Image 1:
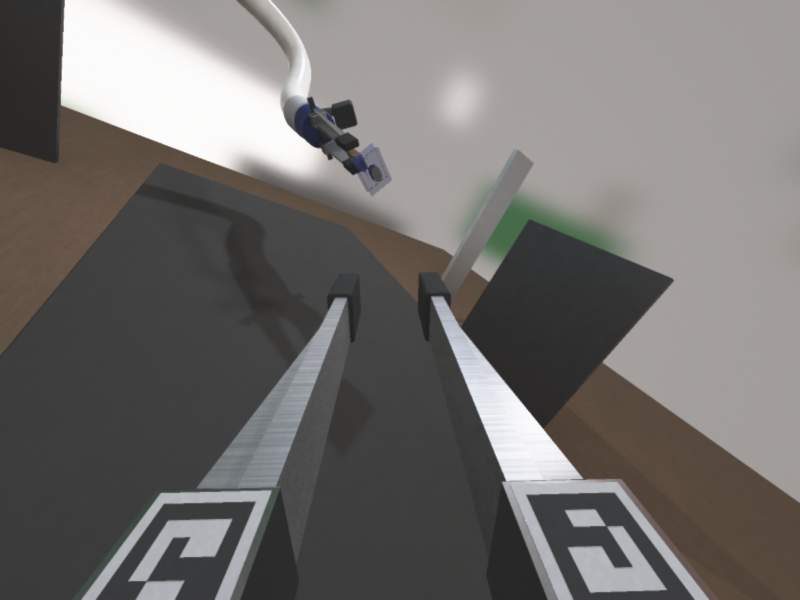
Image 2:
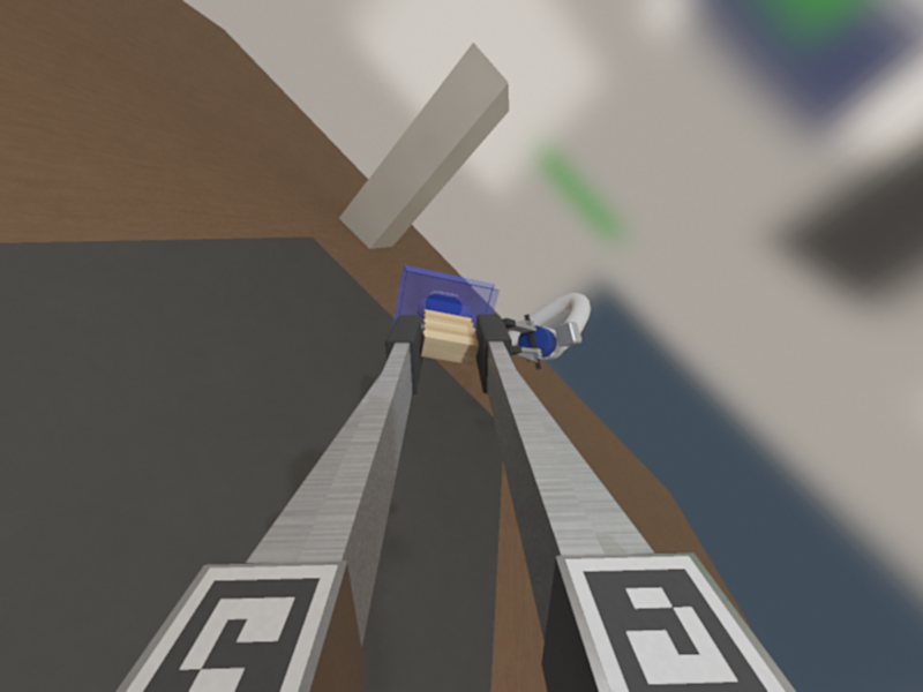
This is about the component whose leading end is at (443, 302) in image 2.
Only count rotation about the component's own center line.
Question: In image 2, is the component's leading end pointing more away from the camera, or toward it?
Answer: Away
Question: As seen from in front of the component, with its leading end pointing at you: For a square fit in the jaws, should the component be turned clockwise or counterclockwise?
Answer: Clockwise
